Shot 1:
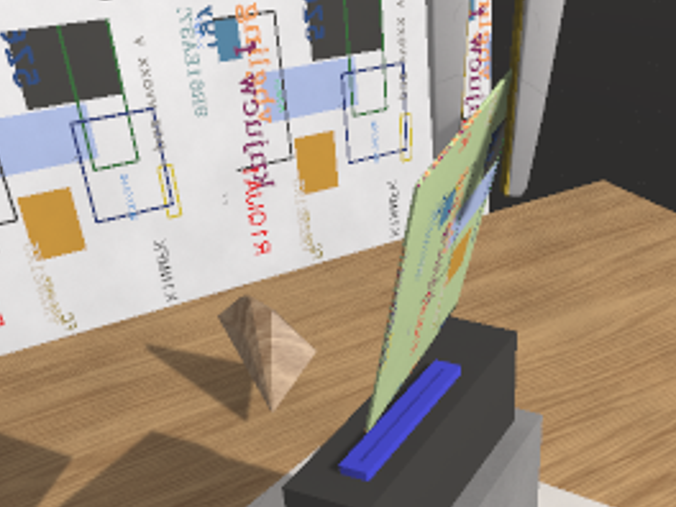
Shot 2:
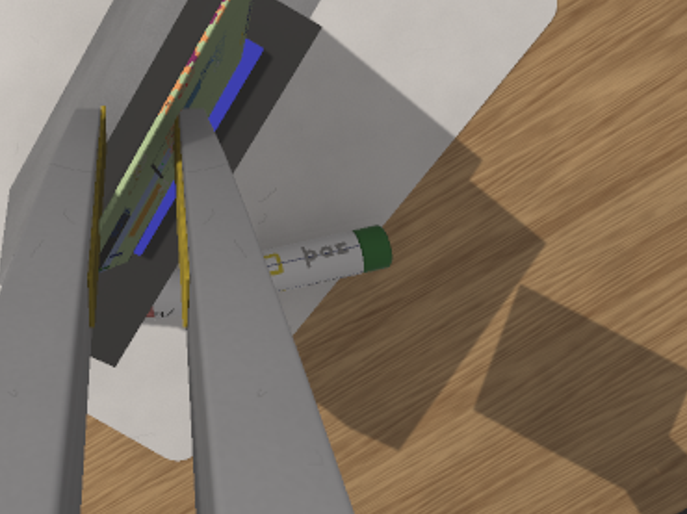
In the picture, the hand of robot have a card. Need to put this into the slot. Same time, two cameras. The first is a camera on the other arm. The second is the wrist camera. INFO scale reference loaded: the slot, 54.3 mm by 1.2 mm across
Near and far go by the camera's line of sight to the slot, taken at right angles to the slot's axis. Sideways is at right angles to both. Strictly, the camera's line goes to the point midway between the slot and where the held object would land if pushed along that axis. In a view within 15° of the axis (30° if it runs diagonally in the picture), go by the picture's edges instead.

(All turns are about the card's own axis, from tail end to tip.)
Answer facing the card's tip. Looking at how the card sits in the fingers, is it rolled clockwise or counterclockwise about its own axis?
counterclockwise
